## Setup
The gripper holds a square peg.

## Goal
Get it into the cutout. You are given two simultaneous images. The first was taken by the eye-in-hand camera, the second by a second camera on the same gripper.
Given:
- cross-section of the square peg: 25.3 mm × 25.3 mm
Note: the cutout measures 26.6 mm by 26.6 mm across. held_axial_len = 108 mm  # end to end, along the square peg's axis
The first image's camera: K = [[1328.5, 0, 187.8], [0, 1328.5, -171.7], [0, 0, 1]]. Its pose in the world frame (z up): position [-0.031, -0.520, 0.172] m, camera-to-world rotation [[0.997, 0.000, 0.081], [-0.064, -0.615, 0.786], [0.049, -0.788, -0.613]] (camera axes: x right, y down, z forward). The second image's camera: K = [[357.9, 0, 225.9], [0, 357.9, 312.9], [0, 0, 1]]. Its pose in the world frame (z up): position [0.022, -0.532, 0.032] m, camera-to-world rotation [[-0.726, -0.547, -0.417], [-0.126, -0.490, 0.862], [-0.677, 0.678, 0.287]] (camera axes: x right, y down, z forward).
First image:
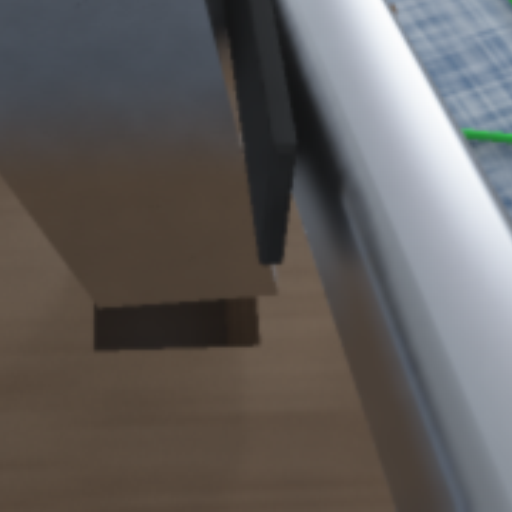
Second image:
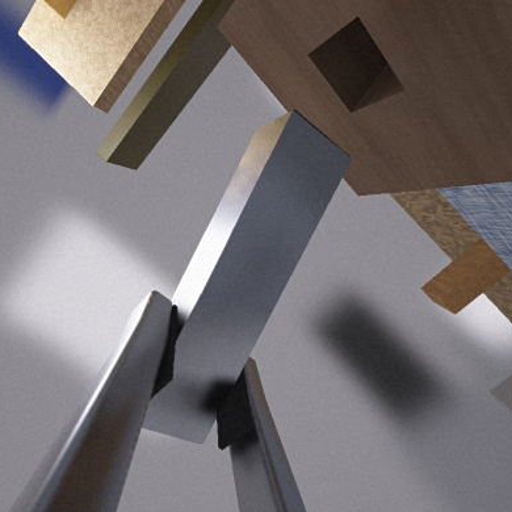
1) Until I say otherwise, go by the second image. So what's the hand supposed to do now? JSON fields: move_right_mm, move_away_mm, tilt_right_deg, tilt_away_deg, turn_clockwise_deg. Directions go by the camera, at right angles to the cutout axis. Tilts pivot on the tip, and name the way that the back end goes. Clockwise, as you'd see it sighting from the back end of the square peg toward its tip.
{"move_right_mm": -0.3, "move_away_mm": 0.3, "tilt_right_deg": -10, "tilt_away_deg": -4, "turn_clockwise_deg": 0}
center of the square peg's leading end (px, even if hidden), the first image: (185, 213)
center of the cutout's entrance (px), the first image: (174, 263)
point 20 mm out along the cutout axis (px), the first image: (182, 229)
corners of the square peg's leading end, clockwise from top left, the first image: (105, 143), (258, 130), (270, 289), (107, 301)
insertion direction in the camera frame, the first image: [-0.07, 0.53, 0.84]
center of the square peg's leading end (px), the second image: (303, 140)
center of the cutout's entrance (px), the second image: (353, 71)
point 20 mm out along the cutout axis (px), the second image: (319, 118)
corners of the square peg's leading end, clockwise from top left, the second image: (261, 127), (295, 109), (349, 154), (309, 164)
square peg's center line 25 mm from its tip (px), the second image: (269, 207)
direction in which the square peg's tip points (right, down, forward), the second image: [0.46, -0.89, -0.07]
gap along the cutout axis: 29.5 mm
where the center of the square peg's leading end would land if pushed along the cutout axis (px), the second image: (354, 71)
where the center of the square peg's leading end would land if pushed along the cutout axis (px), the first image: (173, 265)
